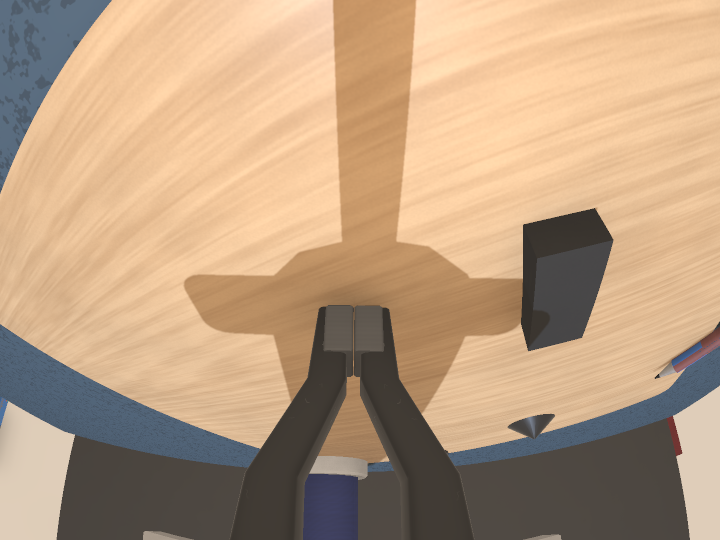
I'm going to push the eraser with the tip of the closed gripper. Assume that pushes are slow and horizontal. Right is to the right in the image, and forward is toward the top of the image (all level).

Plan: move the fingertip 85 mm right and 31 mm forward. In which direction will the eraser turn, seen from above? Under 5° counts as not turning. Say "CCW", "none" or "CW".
CW

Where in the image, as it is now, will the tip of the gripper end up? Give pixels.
[605, 266]

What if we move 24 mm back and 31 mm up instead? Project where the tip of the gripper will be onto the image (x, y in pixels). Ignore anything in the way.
[354, 425]

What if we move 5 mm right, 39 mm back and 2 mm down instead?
[365, 361]
